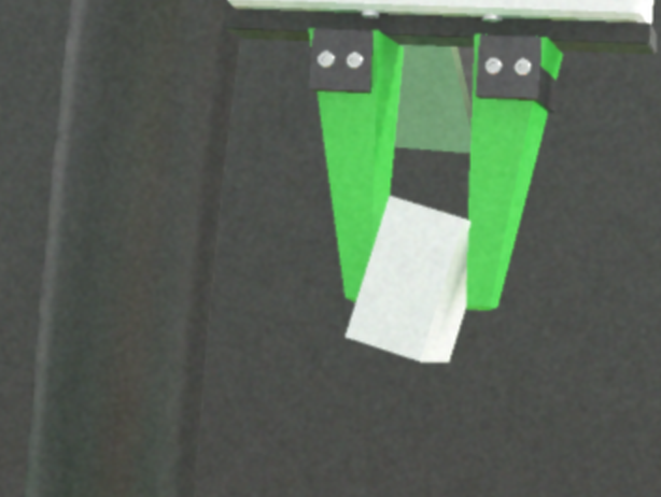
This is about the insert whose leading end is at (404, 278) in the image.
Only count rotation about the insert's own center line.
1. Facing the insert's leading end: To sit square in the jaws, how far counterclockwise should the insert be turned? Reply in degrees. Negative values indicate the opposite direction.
14
